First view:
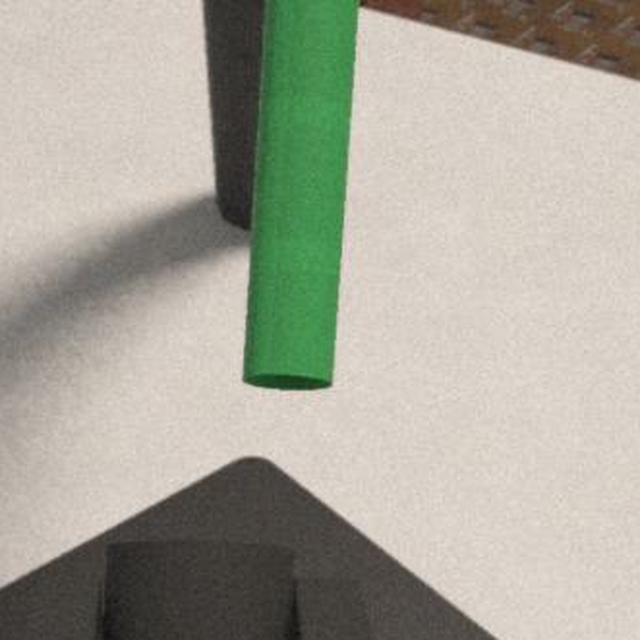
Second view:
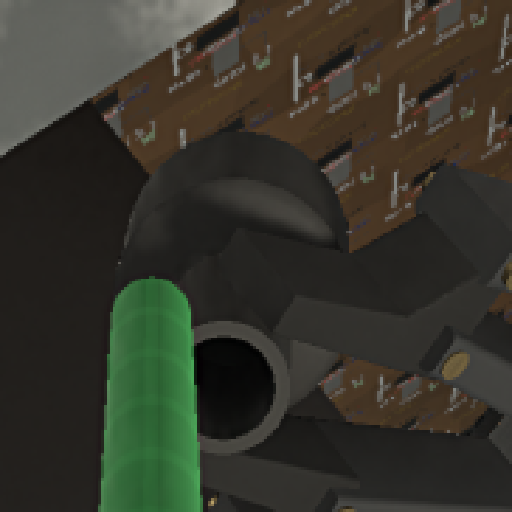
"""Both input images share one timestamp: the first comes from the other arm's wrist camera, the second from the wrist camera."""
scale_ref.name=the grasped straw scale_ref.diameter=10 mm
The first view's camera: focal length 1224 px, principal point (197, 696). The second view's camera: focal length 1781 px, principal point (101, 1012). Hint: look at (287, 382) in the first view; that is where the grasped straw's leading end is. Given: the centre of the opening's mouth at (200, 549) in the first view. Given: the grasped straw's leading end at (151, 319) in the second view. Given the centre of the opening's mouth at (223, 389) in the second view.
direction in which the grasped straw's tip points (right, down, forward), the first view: [-0.06, 0.99, 0.08]
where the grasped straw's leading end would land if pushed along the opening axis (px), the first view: (282, 565)
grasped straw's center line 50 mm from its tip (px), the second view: (150, 477)
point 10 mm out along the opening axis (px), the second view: (220, 415)

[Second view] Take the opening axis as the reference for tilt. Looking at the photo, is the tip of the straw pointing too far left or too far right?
It's pointing too far left.

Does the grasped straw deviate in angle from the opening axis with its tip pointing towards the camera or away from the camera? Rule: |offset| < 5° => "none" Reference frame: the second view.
none
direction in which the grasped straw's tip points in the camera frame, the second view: [0.02, -0.63, 0.78]
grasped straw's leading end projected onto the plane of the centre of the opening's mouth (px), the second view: (161, 269)
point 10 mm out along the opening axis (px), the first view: (203, 446)

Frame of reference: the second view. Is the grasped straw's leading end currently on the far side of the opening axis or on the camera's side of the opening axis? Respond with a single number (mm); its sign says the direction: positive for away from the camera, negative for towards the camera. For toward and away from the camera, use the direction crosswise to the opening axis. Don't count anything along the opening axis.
-14.5

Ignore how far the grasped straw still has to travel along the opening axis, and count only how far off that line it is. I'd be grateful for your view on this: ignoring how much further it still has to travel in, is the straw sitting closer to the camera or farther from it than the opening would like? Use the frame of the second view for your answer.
closer

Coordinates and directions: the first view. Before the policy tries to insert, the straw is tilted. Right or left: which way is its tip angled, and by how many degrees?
Left, 2 degrees

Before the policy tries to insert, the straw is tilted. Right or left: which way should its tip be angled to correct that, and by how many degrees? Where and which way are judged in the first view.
Right, 2 degrees
